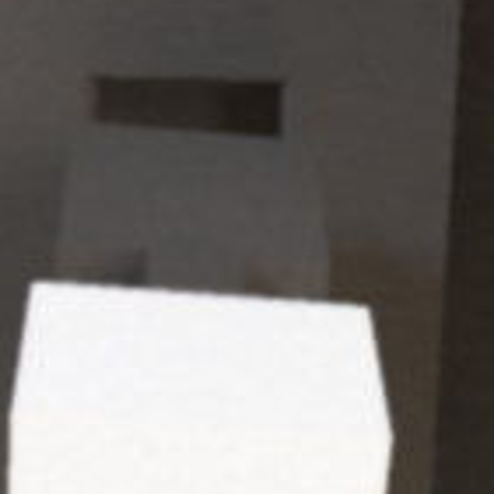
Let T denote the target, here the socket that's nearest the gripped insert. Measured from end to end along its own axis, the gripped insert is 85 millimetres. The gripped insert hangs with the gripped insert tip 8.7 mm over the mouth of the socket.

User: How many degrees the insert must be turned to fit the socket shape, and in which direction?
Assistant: 4° counterclockwise

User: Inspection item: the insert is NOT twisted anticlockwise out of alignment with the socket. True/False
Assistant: True

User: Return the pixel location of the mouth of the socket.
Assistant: [189, 175]

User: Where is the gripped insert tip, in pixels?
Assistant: [185, 210]

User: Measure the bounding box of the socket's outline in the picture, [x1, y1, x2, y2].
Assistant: [94, 83, 283, 262]

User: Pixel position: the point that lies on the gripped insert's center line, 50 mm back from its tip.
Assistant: [185, 428]

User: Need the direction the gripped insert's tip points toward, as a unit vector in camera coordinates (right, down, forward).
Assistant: [-0.08, -0.50, 0.86]

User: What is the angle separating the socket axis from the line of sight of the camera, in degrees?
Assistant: 20°

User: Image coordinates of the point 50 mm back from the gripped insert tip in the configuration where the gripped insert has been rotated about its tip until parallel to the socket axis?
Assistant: [187, 428]

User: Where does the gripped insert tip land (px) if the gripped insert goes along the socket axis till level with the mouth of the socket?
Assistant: [185, 180]
